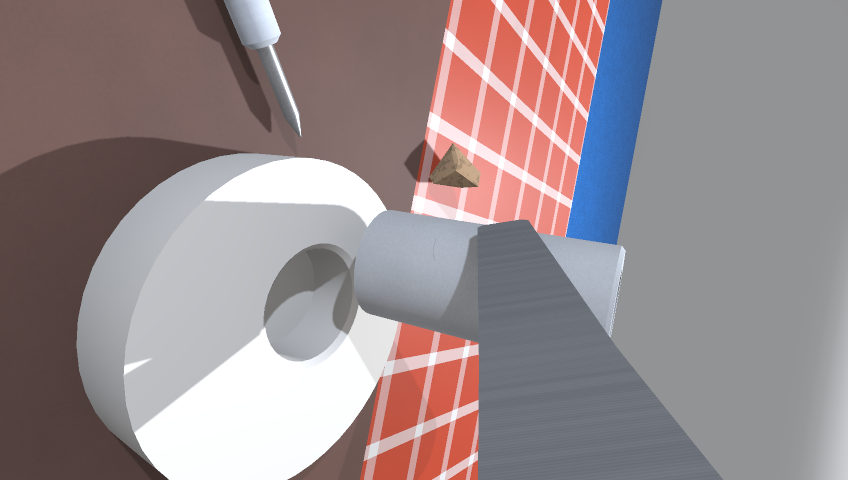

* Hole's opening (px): (317, 306)
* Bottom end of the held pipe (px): (383, 262)
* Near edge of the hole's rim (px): (272, 297)
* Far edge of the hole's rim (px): (353, 313)
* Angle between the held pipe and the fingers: 62°
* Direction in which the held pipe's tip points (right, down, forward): [-0.90, -0.16, 0.41]
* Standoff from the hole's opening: 11.9 mm
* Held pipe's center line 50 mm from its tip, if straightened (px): (511, 291)
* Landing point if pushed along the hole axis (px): (359, 256)
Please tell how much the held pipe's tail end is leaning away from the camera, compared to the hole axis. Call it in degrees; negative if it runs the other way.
+9
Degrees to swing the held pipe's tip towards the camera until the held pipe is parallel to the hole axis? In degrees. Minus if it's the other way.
-9
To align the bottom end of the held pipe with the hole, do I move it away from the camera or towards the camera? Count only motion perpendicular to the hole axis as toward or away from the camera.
Towards
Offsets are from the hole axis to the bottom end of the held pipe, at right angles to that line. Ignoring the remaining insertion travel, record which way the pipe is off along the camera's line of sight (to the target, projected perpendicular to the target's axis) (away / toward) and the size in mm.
Away, 13.9 mm
